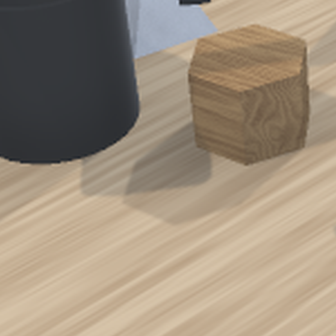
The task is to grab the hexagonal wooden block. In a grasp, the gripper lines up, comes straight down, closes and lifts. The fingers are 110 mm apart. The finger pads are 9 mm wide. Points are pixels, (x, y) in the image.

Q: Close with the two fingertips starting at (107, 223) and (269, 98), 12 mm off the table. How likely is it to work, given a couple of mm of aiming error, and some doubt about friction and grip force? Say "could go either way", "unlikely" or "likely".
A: unlikely
